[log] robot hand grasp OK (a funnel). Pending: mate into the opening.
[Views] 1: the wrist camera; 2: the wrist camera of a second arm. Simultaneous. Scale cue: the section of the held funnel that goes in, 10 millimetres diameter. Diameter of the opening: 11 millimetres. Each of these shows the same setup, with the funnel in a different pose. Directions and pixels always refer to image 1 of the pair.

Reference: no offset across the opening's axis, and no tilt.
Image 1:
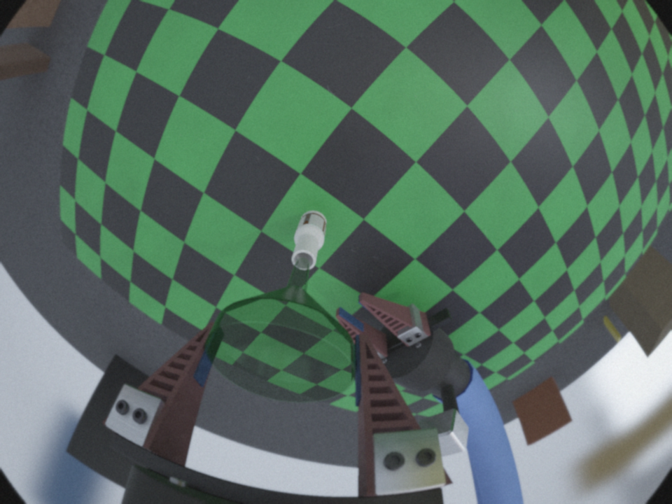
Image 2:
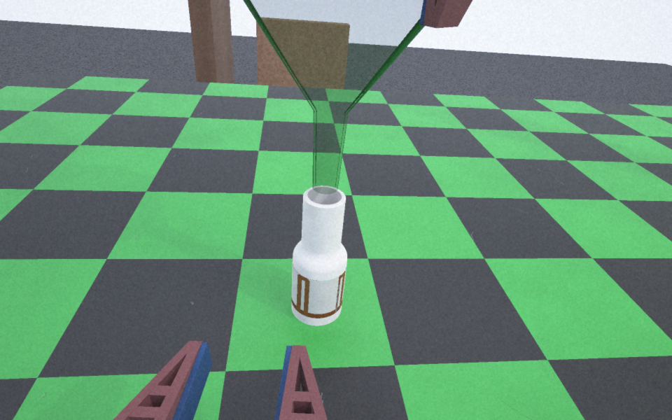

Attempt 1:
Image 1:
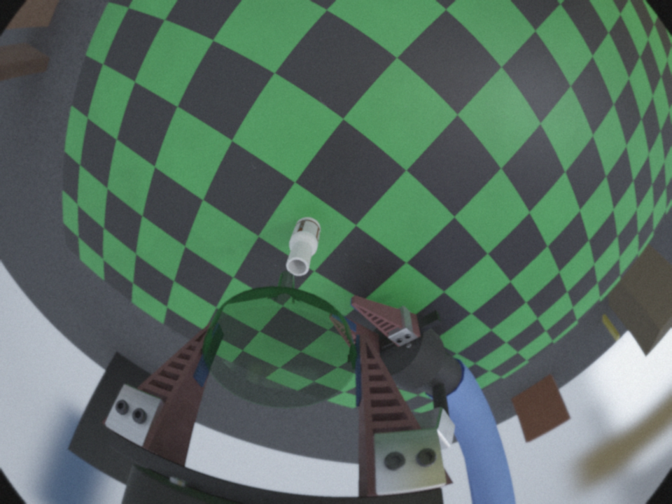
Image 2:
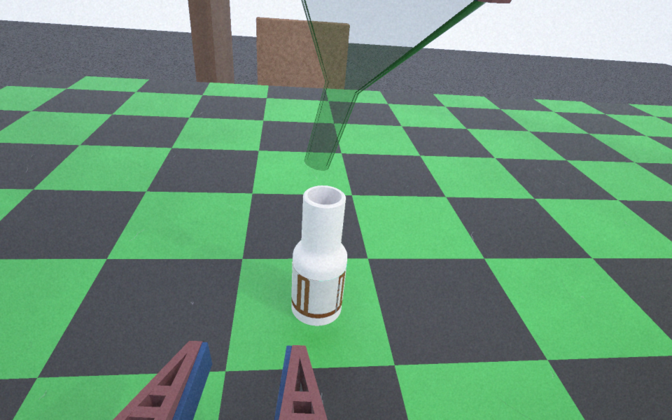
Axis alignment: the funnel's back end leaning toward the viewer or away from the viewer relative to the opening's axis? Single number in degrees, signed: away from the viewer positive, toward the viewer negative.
-13
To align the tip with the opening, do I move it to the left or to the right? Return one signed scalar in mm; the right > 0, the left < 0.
+4
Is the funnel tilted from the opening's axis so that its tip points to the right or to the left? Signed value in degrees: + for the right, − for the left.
-5
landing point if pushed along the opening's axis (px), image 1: (290, 267)
